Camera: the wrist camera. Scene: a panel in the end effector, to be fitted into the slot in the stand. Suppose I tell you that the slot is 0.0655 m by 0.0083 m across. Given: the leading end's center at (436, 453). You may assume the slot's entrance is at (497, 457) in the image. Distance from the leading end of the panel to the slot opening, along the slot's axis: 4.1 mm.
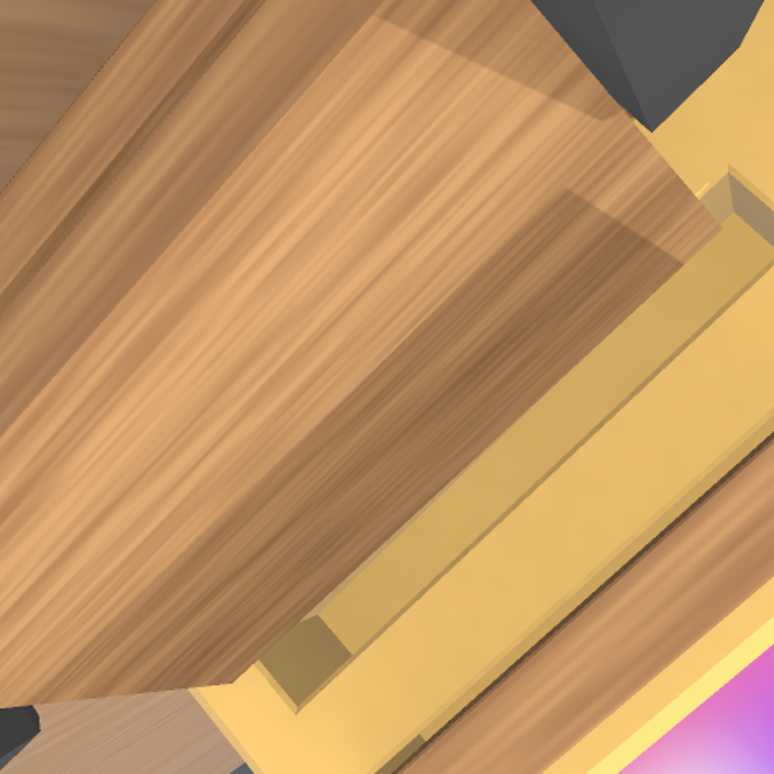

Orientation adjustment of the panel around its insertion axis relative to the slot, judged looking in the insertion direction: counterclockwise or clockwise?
counterclockwise
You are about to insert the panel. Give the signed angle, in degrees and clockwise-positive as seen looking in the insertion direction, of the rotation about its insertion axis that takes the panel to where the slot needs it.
-2°
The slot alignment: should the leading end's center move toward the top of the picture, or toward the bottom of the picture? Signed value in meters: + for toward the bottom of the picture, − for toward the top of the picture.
0.000
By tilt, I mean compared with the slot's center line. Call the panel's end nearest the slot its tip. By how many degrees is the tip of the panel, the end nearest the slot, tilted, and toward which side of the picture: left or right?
10° to the right
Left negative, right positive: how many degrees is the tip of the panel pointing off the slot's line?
10°
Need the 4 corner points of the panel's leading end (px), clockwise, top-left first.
(203, 634), (674, 183), (723, 229), (233, 683)
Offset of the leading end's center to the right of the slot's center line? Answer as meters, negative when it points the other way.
-0.005
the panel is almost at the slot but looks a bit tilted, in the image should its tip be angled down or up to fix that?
its tip should be angled up.
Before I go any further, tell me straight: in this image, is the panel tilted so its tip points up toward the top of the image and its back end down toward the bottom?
No
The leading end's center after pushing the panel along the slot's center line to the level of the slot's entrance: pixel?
(447, 452)
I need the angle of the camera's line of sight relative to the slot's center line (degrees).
12°
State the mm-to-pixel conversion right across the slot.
10.5
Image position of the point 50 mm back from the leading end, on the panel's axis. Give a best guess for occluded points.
(82, 367)
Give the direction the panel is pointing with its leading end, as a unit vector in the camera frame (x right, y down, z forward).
[0.55, 0.14, 0.82]
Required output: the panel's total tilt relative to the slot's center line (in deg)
12°
